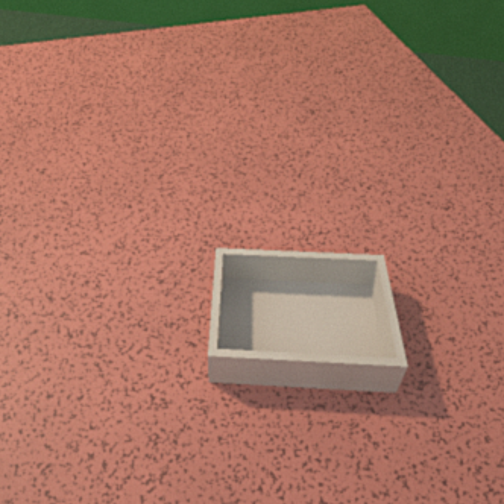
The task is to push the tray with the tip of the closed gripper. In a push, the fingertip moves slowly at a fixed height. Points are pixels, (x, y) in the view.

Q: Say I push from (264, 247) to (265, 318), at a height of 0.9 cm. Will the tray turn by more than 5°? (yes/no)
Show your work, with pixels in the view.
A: In the view, it goes mostly down.
The center of mass is at (299, 319).
The push's line passes left of the center of mass.
Pushing down, left of the center of mass, turns it counterclockwise.
Answer: yes
